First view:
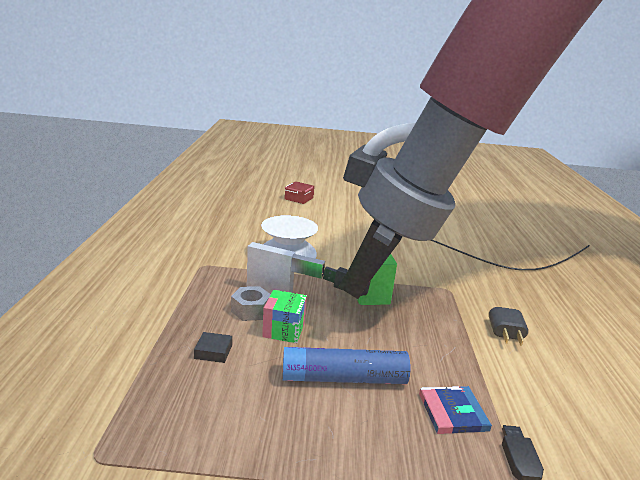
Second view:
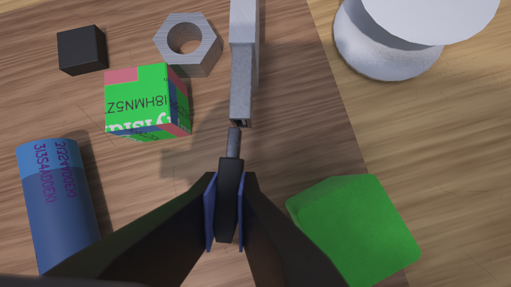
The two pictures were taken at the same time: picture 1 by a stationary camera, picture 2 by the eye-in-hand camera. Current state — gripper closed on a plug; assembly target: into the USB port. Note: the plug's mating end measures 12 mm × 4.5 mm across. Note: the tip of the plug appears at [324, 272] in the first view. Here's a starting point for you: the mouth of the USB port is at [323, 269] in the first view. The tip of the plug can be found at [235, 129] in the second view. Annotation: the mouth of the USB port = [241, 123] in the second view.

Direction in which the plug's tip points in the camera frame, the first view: [-0.91, -0.31, 0.29]
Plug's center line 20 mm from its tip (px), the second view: [231, 177]
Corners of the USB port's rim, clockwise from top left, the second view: [233, 119], [246, 119], [248, 127], [237, 127]
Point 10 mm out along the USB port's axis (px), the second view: [240, 147]
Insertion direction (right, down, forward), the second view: [0.02, -0.99, 0.17]
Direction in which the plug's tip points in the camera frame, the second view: [0.09, -0.99, 0.09]
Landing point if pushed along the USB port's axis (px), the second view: [235, 124]
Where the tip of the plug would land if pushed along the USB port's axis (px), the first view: [322, 272]
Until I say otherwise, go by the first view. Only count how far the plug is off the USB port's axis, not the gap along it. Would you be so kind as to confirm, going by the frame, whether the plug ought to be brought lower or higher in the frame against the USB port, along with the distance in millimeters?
Higher, 2.1 mm
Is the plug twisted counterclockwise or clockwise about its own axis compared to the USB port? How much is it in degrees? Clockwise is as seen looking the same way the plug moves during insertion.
2° clockwise
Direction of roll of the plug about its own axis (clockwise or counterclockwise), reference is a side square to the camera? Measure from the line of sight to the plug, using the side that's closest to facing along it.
Counterclockwise
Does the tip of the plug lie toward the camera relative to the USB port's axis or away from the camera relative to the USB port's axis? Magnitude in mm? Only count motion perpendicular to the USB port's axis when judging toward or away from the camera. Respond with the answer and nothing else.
1.6 mm toward
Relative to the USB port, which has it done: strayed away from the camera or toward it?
toward
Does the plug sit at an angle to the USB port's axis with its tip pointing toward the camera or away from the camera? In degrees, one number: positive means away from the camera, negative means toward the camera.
1
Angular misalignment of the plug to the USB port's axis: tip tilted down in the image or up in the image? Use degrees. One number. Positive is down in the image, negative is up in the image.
-6
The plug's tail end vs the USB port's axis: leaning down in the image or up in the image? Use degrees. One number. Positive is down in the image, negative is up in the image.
6
